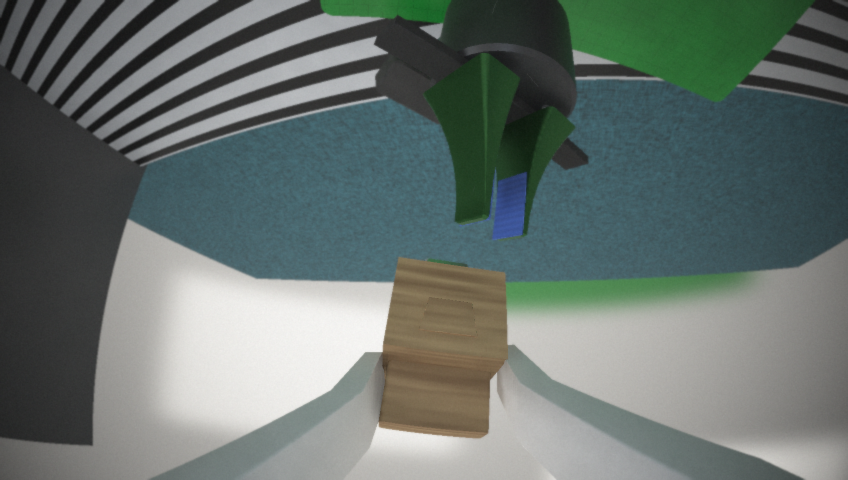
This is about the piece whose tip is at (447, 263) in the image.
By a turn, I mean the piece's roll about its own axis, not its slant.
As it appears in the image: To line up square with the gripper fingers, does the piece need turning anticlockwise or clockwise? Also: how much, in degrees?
Anticlockwise, 10°
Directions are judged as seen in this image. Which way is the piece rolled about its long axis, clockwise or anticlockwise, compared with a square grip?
Clockwise
